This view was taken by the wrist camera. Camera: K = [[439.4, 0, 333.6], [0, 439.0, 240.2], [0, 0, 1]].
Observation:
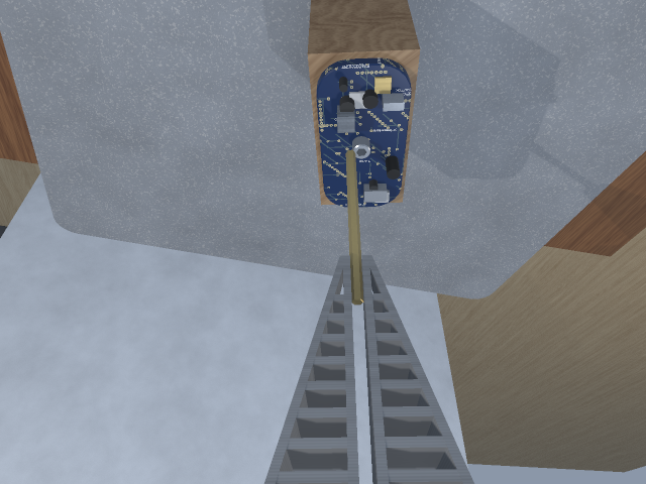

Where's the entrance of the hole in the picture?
[361, 152]
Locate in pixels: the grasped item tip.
[350, 152]
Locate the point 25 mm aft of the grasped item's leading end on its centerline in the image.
[352, 197]
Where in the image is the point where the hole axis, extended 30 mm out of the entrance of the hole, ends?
[365, 205]
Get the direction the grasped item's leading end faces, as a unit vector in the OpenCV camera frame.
[-0.01, -0.78, 0.63]
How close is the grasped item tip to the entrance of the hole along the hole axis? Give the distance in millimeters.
2.6 mm
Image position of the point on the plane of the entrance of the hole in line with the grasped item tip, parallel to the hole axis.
[350, 148]
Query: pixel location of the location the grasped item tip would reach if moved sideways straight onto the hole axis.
[361, 156]
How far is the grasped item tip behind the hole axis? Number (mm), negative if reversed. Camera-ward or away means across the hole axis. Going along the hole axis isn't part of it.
-2.3
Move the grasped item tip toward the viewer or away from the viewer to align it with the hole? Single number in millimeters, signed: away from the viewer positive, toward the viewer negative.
+2.3
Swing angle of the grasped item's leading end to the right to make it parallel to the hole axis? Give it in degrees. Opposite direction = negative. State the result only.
0
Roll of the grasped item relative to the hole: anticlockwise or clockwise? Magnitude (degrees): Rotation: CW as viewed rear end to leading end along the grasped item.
Unclear from this view: somewhere between 7° clockwise and 25° anticlockwise. I'd look again from closer, or from another side.
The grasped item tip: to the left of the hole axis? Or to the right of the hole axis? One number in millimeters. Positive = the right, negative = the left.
-4.4
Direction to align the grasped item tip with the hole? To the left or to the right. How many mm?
4.4 mm right
